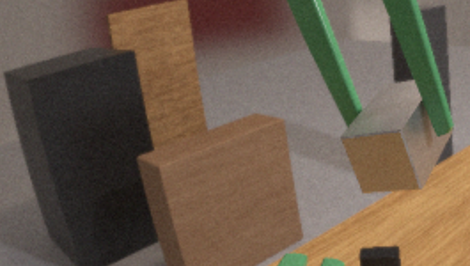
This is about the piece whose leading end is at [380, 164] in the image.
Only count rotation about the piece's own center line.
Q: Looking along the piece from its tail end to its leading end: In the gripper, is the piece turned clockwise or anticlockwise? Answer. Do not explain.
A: Anticlockwise

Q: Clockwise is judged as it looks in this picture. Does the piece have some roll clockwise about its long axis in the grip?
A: Yes

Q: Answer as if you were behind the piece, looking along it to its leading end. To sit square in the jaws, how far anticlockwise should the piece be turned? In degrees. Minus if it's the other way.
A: -12

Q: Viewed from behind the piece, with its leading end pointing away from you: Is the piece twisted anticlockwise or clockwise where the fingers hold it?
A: Anticlockwise
